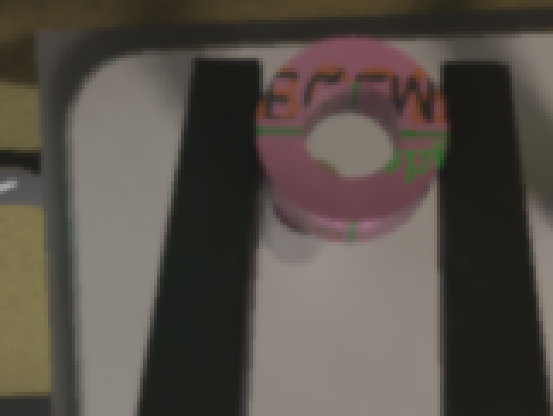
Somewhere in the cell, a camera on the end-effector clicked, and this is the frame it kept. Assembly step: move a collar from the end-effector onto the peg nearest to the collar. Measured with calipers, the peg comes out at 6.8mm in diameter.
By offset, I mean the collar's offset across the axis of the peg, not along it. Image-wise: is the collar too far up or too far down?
Too far up

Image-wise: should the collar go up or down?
Down

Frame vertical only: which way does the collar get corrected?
Toward the bottom

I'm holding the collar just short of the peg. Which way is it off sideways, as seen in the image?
Right.

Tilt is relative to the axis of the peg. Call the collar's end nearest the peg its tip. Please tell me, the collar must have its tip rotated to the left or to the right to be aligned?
To the left.

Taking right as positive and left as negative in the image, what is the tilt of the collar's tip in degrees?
3°
